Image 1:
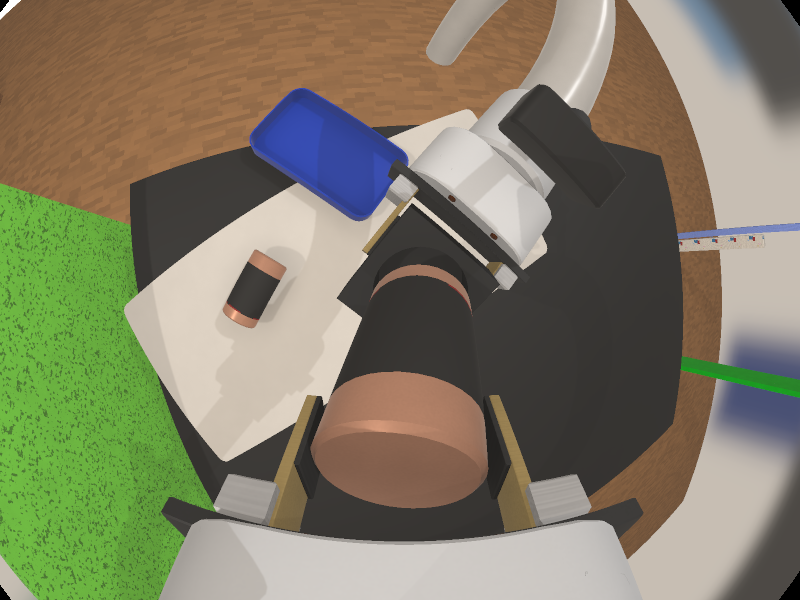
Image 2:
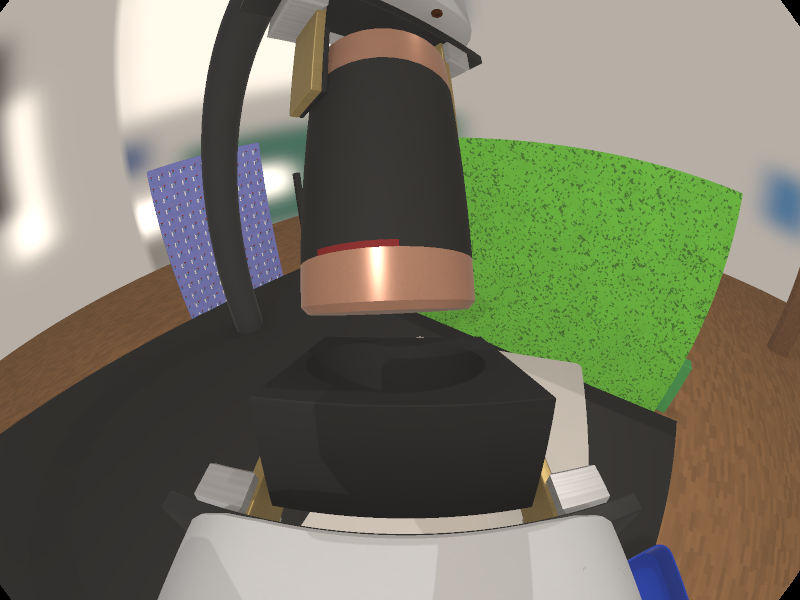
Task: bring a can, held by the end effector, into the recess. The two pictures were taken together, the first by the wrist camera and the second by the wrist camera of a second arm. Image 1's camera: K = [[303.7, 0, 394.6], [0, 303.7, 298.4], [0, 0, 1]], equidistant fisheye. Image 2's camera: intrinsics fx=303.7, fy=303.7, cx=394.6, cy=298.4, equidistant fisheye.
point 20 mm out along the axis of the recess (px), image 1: [420, 308]

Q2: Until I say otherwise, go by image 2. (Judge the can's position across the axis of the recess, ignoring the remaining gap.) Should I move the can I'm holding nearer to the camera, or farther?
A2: I should move it nearer.

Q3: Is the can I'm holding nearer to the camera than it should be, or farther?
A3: It's farther than it should be.

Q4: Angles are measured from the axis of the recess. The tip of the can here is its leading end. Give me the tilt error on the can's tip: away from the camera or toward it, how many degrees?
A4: Toward the camera, 8°

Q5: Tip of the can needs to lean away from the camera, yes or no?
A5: Yes
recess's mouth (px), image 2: [395, 359]
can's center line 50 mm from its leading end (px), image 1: [411, 376]
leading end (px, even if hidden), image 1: [420, 309]
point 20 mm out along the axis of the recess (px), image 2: [395, 293]
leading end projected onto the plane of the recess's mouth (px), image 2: [388, 357]
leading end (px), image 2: [388, 312]
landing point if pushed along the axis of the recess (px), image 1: [420, 299]
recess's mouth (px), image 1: [420, 294]

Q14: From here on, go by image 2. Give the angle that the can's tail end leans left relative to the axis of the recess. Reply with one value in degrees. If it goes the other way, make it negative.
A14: 2

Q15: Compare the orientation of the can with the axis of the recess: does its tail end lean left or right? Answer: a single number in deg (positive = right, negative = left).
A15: -2

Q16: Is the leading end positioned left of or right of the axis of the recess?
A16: left
